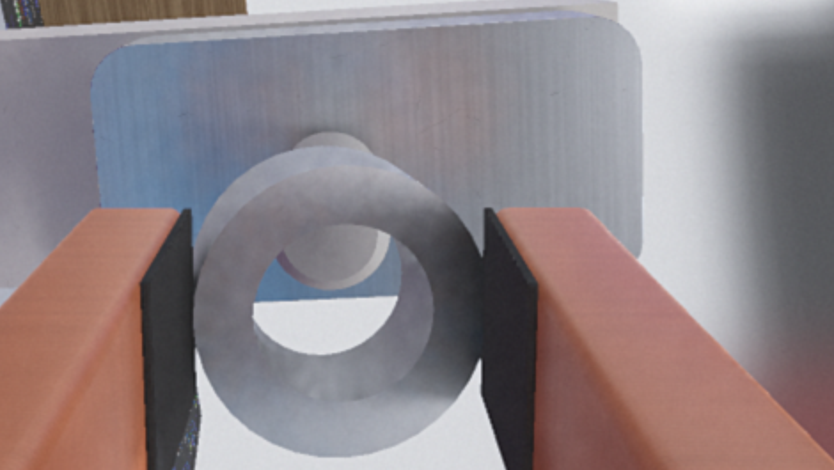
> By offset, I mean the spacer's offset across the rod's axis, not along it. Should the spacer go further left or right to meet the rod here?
right

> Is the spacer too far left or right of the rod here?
left

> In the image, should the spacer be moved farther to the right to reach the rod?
Yes

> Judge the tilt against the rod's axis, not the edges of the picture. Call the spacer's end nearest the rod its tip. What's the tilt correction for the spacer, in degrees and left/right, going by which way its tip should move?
9° right

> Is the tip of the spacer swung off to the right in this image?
No.

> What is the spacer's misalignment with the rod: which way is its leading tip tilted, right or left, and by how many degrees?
Left, 9 degrees

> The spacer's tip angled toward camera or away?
away

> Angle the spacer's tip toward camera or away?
toward

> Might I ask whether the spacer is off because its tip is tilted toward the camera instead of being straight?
No
